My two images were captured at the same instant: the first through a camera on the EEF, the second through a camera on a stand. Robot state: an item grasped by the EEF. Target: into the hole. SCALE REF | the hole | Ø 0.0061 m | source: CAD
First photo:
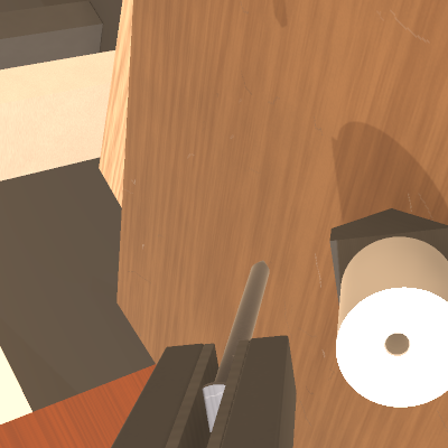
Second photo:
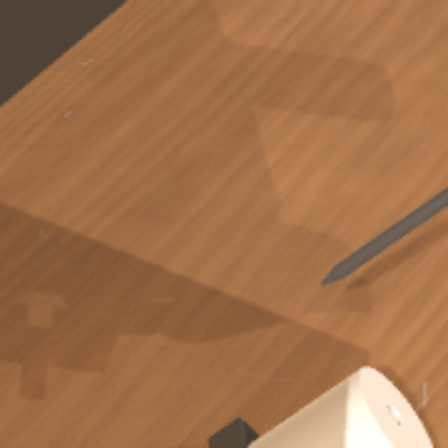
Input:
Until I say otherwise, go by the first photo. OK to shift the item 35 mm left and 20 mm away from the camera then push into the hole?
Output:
No. That move goes the wrong way. Shift the item 35 mm right and 20 mm away from the camera. Then guide it straight in.
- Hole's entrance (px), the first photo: (397,344)
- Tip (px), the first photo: (263,261)
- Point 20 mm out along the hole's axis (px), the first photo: (399,381)
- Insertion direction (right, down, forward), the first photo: [-0.10, -0.34, 0.93]
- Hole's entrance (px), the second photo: (395,414)
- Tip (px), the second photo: (320,285)
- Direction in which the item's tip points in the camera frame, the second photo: [-0.80, 0.56, 0.23]
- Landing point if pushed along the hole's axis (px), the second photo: (316,287)
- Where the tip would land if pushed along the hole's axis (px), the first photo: (263,259)

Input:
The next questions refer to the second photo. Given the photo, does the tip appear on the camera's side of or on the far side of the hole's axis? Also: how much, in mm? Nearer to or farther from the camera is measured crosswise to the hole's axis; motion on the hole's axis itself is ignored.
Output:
6 mm to the far side

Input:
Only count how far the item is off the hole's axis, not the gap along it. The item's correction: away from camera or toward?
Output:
Toward the camera.
